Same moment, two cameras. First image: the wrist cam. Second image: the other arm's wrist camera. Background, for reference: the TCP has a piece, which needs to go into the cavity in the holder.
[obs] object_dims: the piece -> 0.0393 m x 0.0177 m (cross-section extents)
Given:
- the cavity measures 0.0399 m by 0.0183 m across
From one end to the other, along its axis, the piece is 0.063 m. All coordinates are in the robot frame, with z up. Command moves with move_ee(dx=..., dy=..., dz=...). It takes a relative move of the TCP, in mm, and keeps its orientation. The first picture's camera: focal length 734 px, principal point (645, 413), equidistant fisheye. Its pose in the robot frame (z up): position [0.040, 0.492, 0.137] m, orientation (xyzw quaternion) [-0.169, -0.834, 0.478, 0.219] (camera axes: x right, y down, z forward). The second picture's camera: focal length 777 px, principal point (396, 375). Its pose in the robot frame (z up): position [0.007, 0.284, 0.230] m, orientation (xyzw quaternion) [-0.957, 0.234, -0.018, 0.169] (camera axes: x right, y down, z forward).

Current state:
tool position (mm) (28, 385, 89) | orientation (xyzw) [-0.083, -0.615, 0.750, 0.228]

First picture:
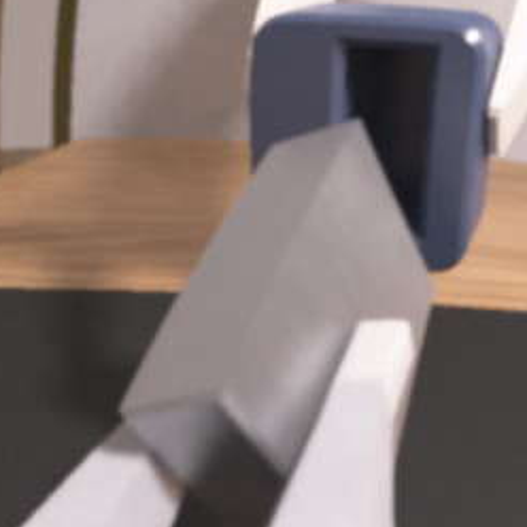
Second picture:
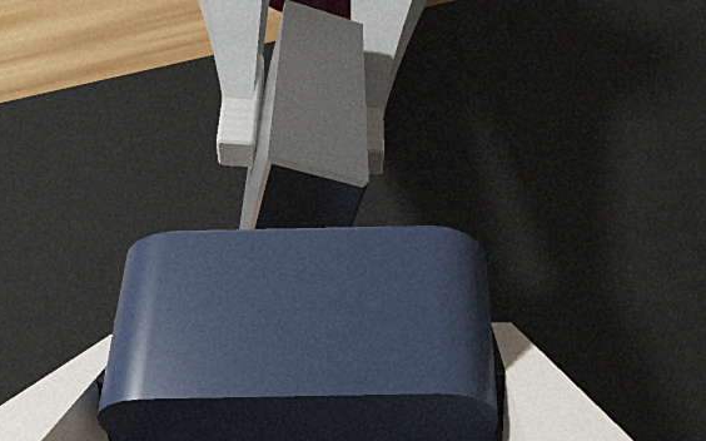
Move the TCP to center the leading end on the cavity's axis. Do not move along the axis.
move_ee(dx=2, dy=0, dz=9)

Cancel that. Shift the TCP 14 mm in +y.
move_ee(dx=0, dy=14, dz=0)
